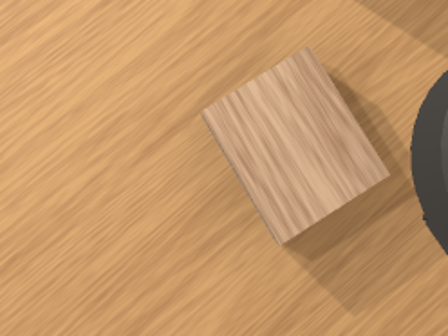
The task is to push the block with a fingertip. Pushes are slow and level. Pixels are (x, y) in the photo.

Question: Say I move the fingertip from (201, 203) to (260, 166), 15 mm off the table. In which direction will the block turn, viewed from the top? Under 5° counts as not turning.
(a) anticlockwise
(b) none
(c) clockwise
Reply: b
